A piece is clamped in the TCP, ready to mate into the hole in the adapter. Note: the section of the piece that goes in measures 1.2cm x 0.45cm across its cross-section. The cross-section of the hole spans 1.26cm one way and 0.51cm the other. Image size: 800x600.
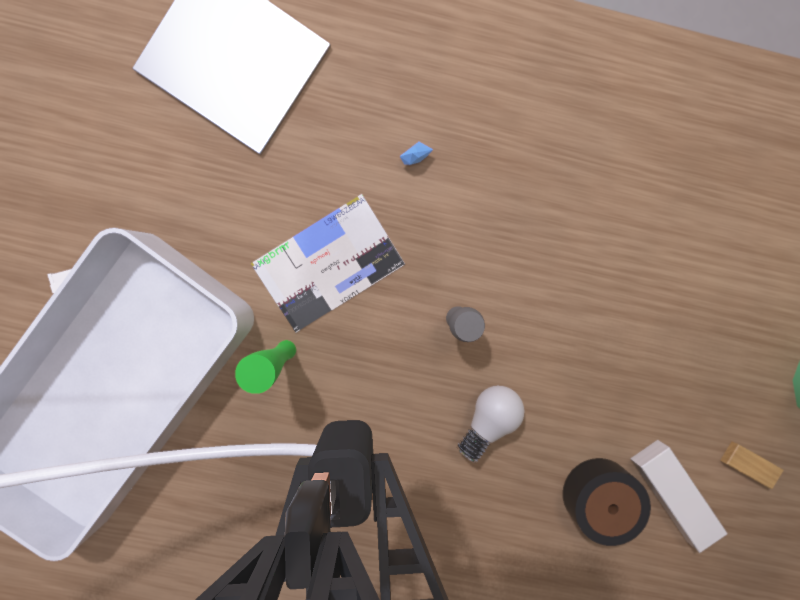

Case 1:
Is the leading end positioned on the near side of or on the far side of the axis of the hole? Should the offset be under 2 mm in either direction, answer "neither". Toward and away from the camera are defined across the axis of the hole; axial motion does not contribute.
Near side
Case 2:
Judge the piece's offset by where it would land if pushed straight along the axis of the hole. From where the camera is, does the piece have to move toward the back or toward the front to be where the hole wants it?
back
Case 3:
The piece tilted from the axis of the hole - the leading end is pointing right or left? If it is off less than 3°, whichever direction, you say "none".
none
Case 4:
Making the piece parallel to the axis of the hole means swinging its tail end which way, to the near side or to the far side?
Far side
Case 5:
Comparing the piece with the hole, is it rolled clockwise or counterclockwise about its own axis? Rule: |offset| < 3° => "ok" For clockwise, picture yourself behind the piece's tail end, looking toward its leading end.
ok
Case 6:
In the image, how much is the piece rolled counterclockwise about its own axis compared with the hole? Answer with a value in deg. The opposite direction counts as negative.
0
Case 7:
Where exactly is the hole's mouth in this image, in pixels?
(331, 500)
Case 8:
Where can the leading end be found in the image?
(322, 493)
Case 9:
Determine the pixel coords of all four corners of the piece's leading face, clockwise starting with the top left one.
(314, 472), (329, 472), (331, 514), (315, 515)
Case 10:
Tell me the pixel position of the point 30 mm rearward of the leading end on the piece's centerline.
(301, 549)
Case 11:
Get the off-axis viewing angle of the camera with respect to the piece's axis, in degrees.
23°
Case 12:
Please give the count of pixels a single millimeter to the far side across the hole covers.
3.2
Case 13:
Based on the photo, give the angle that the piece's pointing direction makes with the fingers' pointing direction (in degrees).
5°
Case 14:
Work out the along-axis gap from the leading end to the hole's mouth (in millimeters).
9 mm
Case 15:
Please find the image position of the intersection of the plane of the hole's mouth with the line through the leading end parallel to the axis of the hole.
(327, 478)
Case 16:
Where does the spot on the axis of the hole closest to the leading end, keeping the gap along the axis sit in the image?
(327, 516)
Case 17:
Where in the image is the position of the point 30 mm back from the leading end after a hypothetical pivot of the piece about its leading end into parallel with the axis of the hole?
(301, 563)
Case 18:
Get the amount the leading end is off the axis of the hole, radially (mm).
7 mm
